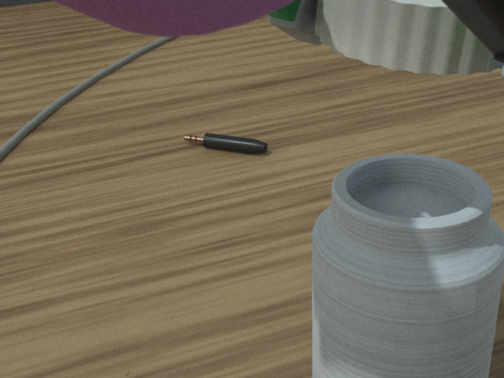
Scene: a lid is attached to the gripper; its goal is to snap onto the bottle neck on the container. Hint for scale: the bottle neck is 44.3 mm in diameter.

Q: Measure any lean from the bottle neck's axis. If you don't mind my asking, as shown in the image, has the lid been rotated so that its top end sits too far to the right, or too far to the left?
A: Its top end sits 5° too far to the right.
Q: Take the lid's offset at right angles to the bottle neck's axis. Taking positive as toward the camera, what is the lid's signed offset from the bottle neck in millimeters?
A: +4 mm
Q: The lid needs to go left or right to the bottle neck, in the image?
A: Right
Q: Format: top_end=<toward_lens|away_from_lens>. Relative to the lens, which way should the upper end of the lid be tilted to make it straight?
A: top_end=away_from_lens
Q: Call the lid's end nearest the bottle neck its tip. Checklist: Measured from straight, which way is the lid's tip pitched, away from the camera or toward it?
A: The tip is pitched 2° away from the camera.
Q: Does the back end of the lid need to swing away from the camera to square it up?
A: Yes
